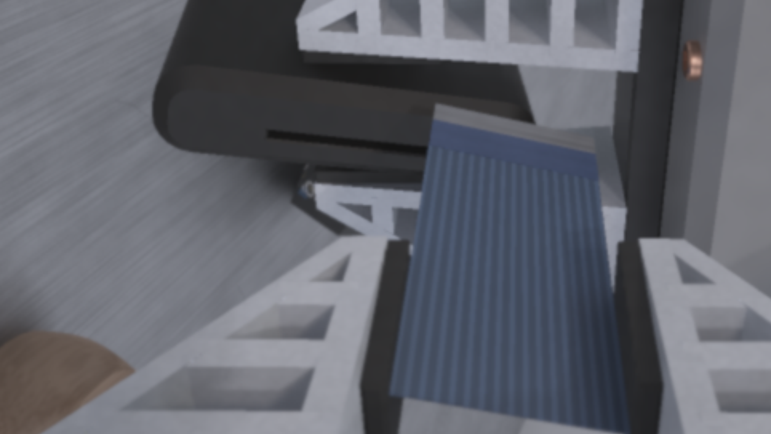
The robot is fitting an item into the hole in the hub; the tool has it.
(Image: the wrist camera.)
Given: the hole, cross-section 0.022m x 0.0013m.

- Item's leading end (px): [515, 122]
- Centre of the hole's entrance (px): [349, 143]
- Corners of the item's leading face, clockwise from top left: [438, 103], [590, 136], [589, 140], [437, 107]
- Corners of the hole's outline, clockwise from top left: [267, 131], [428, 148], [426, 156], [266, 139]
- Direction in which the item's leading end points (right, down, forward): [-0.01, -0.48, 0.88]
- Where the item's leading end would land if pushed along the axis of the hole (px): [506, 90]
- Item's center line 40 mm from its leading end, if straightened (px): [575, 343]
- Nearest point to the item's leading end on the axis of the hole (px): [348, 178]

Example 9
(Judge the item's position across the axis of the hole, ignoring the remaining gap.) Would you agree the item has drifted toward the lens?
Yes

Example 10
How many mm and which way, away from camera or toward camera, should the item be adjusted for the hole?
5 mm away from the camera.

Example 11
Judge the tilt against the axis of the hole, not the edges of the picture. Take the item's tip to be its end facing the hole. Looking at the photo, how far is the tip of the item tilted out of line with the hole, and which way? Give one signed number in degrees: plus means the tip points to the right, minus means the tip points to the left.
8°

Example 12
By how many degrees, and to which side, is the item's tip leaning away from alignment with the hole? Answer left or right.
8 degrees, right

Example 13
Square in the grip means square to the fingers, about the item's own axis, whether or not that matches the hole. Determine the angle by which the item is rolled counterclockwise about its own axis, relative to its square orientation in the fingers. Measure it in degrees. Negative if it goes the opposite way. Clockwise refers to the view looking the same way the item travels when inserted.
-13

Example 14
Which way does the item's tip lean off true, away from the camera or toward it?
Away

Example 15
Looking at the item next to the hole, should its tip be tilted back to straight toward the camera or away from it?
Its tip should be tilted back toward the camera.

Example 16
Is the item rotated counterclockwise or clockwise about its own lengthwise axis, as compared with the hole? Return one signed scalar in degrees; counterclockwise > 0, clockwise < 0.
-1
